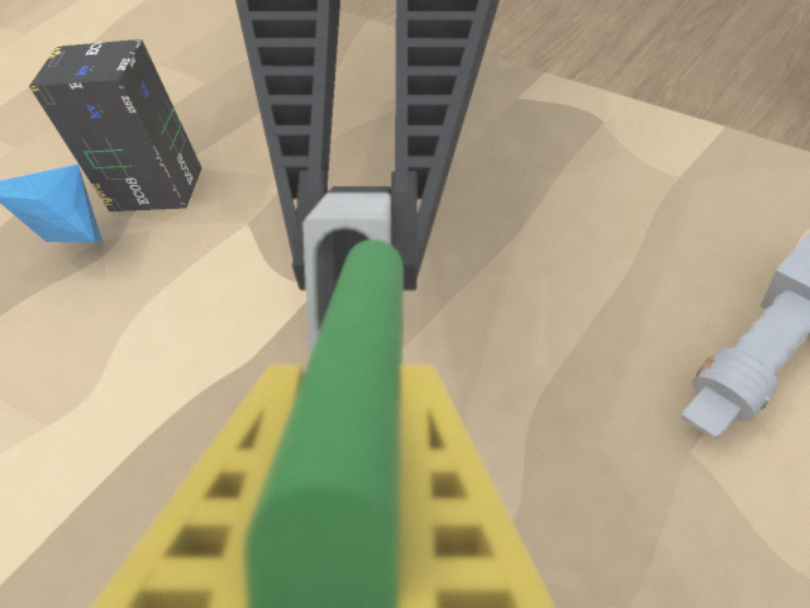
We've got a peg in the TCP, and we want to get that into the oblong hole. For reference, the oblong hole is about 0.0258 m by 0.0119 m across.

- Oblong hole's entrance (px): (346, 293)
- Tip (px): (374, 302)
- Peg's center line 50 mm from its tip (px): (357, 412)
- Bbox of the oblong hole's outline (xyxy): [315, 229, 377, 354]
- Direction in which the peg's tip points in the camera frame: [0.00, -0.28, 0.96]
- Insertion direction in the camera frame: [0.00, -0.28, 0.96]
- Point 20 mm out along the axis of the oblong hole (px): (337, 325)
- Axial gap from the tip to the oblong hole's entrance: 0.7 mm
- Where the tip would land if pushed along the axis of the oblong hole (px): (374, 301)

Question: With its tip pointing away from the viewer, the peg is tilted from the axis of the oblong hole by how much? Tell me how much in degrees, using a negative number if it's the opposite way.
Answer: 0

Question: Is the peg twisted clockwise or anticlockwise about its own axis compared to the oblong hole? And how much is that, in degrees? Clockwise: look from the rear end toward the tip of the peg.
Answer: 0°

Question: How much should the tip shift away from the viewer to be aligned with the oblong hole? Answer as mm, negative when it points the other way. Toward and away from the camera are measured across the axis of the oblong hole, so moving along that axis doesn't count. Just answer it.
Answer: -0.2

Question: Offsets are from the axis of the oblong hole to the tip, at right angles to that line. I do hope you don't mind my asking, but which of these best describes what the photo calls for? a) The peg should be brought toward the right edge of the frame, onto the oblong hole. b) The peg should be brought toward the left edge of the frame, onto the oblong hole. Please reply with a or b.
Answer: b

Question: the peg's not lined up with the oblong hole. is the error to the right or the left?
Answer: to the right

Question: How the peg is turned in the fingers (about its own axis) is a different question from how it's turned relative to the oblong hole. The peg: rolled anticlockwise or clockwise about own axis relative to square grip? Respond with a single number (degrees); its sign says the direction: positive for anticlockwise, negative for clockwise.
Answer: 0
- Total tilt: 0°
